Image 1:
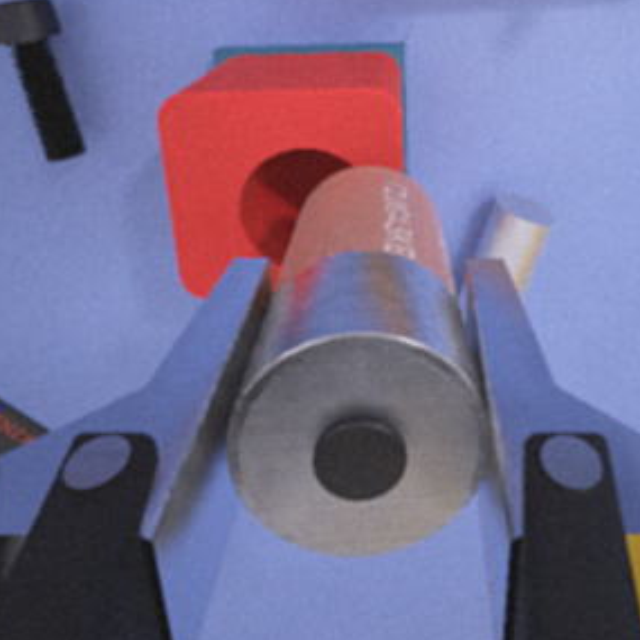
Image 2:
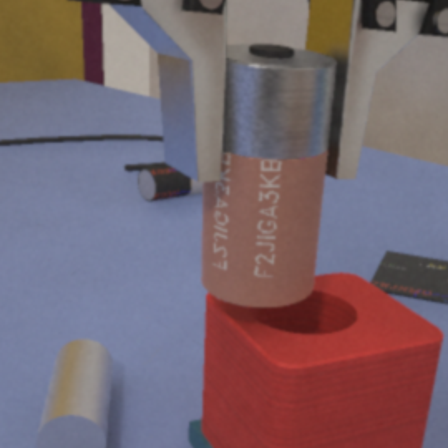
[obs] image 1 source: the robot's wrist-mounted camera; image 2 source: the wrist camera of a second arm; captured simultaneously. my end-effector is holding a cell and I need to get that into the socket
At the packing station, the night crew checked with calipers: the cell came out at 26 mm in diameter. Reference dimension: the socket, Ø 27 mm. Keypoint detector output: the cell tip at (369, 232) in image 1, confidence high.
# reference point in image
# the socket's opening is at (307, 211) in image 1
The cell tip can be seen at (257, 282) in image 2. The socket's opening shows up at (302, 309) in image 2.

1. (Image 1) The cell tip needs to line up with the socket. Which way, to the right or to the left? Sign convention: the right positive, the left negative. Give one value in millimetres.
-12.4

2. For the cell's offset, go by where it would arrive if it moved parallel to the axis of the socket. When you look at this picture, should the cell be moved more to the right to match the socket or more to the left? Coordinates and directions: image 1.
left

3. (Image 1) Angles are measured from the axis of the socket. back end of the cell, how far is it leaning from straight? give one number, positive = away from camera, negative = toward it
-3°

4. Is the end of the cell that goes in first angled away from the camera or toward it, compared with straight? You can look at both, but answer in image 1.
away
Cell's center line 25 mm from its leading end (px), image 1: (366, 309)
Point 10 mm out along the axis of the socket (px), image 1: (298, 236)
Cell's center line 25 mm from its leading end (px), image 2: (264, 177)
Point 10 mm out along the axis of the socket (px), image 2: (306, 271)
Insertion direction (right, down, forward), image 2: [-0.09, 0.90, 0.43]
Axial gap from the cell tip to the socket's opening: 8.7 mm
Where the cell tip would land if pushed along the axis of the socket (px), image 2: (255, 316)
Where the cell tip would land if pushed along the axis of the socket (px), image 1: (371, 211)

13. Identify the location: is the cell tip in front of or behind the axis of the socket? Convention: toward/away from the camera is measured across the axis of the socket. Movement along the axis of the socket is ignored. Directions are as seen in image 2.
In front

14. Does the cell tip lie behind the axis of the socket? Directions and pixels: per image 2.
No
